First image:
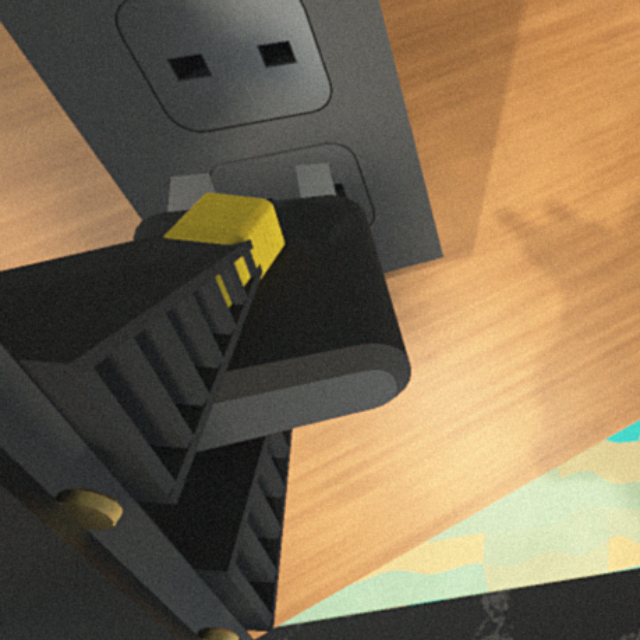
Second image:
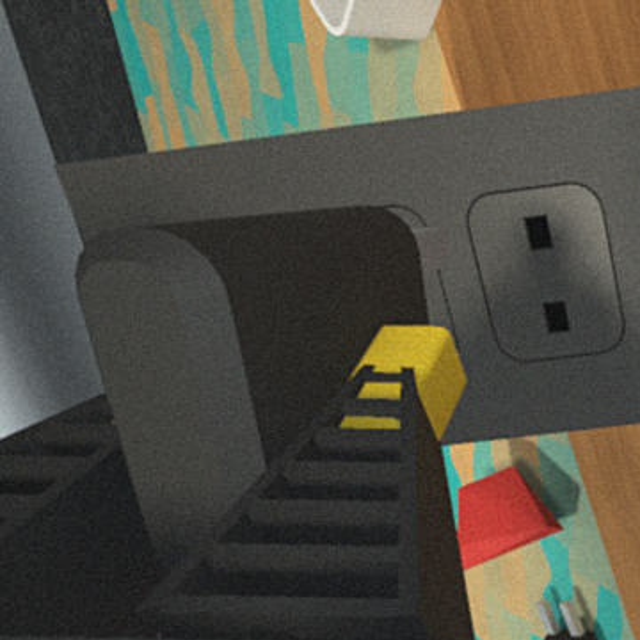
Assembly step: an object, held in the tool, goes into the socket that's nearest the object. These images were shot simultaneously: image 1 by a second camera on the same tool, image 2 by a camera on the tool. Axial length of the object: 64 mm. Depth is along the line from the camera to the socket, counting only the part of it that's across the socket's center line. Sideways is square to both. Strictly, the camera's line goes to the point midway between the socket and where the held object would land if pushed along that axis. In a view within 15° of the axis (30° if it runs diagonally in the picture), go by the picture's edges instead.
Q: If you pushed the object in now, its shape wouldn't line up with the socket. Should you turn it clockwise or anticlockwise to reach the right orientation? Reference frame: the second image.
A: Turn it anticlockwise.

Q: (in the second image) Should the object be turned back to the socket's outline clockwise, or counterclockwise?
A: counterclockwise

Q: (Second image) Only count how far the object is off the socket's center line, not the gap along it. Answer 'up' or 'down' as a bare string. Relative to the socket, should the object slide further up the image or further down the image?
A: down

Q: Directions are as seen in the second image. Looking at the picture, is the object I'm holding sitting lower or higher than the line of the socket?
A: higher

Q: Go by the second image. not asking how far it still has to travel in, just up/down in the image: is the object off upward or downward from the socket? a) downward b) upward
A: b
